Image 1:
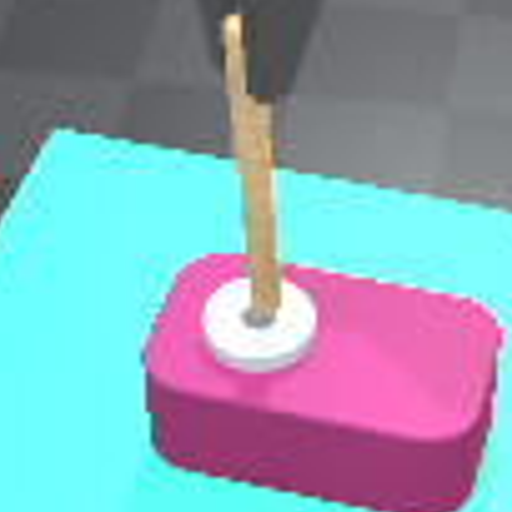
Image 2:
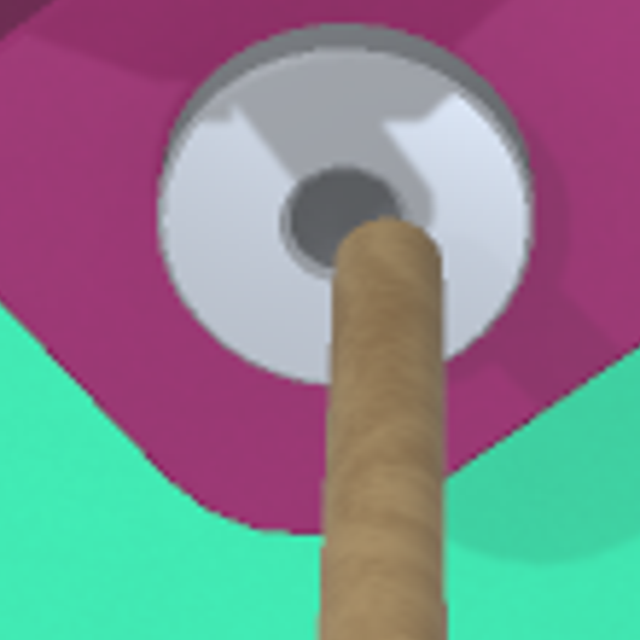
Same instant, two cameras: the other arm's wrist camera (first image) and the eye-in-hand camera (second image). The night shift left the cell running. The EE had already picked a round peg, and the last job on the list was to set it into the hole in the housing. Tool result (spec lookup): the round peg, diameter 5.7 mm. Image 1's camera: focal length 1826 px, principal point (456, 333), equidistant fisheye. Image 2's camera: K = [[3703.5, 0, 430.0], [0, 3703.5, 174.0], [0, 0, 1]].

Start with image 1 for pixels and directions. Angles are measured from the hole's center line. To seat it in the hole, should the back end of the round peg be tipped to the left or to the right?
right

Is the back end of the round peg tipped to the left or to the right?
left

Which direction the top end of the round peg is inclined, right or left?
It is inclined to the left.

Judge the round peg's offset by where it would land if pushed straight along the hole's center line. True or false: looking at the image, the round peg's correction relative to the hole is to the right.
False

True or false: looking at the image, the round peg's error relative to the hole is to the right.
True

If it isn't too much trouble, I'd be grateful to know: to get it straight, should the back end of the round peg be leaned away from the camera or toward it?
Away

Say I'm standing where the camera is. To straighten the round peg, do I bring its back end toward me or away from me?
Away

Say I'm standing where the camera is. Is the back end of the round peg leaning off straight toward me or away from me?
Toward

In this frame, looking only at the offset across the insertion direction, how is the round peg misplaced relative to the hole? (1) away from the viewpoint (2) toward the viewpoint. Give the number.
2

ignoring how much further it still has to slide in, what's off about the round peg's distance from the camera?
it's too close

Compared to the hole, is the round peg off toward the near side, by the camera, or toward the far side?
Toward the near side, 2 mm.
